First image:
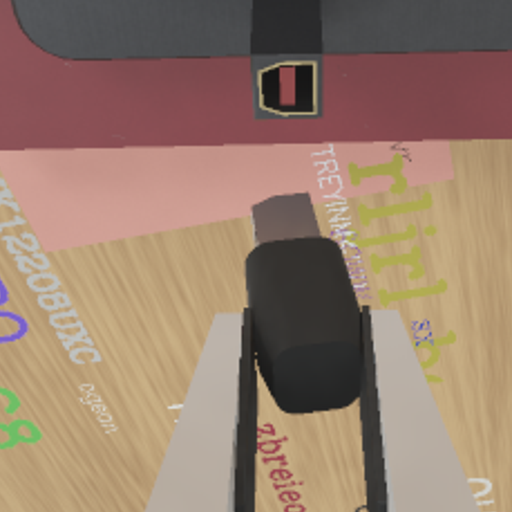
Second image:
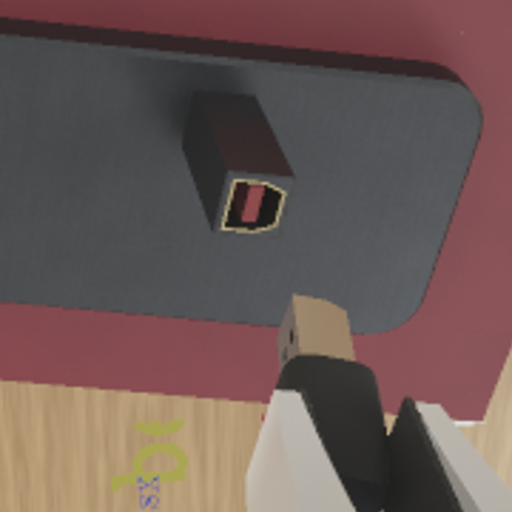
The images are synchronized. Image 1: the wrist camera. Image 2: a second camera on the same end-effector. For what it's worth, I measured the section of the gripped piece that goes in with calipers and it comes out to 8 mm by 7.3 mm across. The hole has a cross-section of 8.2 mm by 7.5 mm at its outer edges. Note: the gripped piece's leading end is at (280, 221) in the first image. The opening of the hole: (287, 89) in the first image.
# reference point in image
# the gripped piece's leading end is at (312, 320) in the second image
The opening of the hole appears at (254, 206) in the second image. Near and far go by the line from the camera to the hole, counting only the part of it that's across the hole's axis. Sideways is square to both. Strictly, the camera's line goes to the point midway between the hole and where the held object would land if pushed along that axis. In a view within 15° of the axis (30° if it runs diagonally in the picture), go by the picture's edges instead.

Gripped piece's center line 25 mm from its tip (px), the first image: (311, 350)
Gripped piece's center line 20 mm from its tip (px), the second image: (329, 439)
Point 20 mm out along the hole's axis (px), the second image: (287, 285)
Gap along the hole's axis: 0.0284 m
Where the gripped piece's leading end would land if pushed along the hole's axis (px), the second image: (261, 203)
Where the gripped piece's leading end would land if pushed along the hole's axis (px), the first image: (281, 93)
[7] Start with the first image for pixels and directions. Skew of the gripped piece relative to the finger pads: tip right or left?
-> Left
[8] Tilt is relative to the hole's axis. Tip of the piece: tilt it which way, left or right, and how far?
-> 8° to the right
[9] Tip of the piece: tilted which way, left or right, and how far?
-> 8° to the left
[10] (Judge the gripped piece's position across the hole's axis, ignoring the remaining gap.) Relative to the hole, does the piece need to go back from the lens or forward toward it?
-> Forward toward the lens, 0.8 mm.
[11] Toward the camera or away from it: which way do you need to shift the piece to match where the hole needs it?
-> Toward
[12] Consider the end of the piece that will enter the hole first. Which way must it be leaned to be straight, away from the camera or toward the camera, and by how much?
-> Toward the camera, 8°
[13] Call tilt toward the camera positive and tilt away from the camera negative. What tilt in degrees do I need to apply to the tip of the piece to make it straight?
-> +8°
